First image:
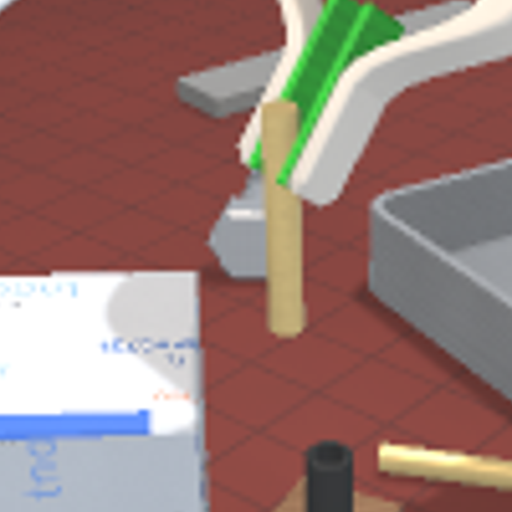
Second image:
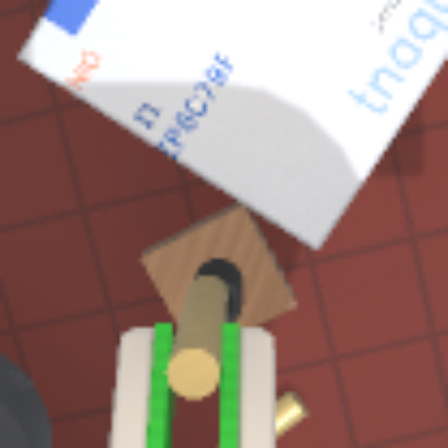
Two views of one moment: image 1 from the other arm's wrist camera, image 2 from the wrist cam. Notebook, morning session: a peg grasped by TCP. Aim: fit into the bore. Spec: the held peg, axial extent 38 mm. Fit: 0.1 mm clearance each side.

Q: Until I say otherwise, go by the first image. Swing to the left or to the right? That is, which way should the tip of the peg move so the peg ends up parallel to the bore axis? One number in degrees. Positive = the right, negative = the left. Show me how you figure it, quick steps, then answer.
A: Tip at [286, 326]
30 mm back along its center line: [281, 159]
If it were straight, that would be at [285, 158]
The difference has a component of 4.4 px to the left
At about 6.46 px/mm, that's 4.4 / 6.46 = 0.7 mm
Its tail end leans asin(0.7 / 30) = 1° that way, so its tip points to the right
Answer: -1

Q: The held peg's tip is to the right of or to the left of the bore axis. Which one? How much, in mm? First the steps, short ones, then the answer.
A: Tip at [286, 326], bore at [329, 453]
Gap along the axis ≈ 30.0 mm
Pushed straight in, it lands at [287, 471]
Its miss has a component of 41.9 px to the left
Scale that way ≈ 5.49 px/mm
Offset = 41.9 / 5.49 = 7.6 mm
Answer: Left, 7.6 mm

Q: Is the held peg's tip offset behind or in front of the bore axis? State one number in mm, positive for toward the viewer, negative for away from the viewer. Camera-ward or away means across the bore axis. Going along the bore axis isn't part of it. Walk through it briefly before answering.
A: The first image: tip at [286, 326], bore at [329, 453]
The second image: tip at [207, 294], bore at [215, 304]
Let g be the gap along the axis, d the offset away from the first image's camera, and s the offset to the right in the first image
s ≈ -7.6 mm
In the first image it looks 21.1 mm out along the axis: 0.82 g + 0.58 d + 0.01 s = 21.1
In the second image it looks -1.3 mm across the axis (right is positive): 0.88 d - 0.48 s = -1.3
Solving: g = 29.8 mm, d = -5.6 mm
Answer: 5.6

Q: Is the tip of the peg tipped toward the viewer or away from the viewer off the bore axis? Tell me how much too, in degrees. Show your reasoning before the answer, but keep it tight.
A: Tip at [286, 326]
30 mm back along its center line: [281, 159]
If it were straight, that would be at [285, 158]
The difference has a component of 1.1 px toward the viewer
At about 2.68 px/mm, that's 1.1 / 2.68 = 0.4 mm
Its tail end leans asin(0.4 / 30) = 1° that way, so its tip points away from the viewer
Answer: Away, 1°

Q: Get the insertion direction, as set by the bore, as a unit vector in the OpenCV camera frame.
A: [0.01, 0.79, 0.61]

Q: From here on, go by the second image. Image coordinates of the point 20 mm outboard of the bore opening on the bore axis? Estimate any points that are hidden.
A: [210, 338]

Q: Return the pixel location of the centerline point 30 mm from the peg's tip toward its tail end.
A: [197, 352]

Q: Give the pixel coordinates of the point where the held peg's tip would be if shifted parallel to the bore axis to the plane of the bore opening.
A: [215, 250]

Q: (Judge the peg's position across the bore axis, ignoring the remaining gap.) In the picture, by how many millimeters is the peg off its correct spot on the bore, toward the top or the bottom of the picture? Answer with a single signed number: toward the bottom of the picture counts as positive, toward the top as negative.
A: -9.5 mm

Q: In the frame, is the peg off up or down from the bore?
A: up
